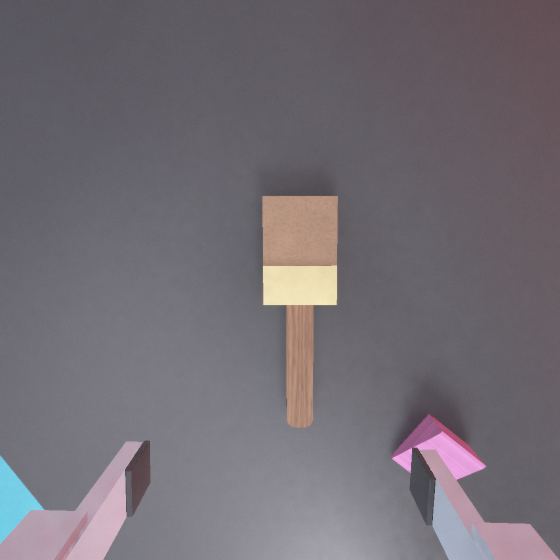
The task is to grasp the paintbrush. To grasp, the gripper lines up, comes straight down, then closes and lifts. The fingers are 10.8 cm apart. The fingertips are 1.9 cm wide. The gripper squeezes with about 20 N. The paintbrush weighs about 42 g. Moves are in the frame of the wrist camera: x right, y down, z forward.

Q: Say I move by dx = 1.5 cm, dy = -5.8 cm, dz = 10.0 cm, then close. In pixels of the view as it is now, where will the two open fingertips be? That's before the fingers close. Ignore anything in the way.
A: (221, 306) and (386, 310)

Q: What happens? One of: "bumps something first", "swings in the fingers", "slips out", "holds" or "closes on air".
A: closes on air
